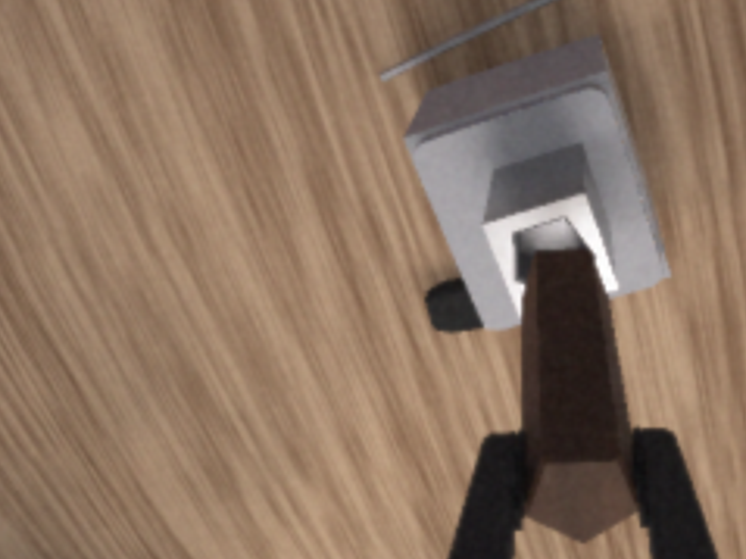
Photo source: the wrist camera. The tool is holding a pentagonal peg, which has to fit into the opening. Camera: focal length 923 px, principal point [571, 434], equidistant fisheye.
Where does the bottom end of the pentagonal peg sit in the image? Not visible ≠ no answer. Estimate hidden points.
[564, 281]
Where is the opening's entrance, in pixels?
[551, 257]
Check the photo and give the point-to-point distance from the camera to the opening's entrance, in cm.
20.3 cm
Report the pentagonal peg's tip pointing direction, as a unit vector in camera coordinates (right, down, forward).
[-0.04, -0.59, 0.80]
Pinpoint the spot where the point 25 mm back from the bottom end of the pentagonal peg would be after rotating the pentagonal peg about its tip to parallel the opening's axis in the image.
[564, 346]
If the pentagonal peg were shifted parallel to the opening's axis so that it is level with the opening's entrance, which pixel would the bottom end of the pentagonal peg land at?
[564, 237]
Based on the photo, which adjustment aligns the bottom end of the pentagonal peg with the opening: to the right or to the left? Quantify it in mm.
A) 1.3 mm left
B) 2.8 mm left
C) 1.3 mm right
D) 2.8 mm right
B
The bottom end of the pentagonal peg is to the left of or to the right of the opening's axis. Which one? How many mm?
2.8 mm right
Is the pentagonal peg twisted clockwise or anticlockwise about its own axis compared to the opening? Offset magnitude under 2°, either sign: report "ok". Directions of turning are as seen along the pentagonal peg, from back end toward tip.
clockwise
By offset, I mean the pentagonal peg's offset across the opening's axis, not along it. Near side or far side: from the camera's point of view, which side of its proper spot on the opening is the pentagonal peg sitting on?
Near side
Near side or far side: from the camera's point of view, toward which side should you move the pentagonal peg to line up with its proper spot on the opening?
Far side
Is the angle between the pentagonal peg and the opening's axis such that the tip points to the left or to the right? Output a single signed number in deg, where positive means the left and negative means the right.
2
